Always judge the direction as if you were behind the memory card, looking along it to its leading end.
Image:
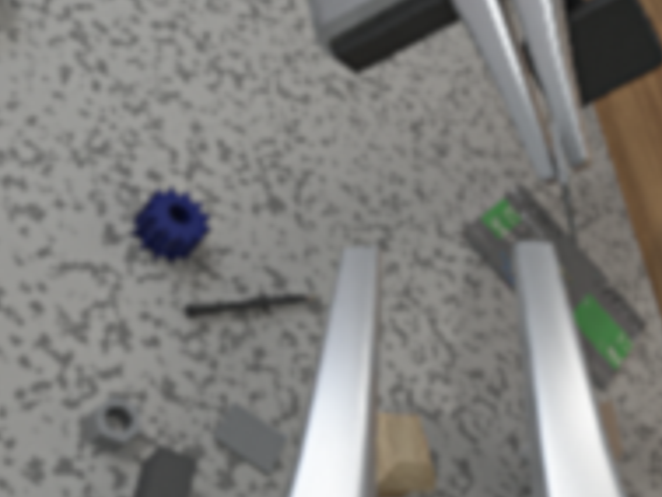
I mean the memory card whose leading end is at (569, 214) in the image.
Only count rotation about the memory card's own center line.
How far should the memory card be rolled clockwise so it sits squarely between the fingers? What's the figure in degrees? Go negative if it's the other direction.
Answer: 19
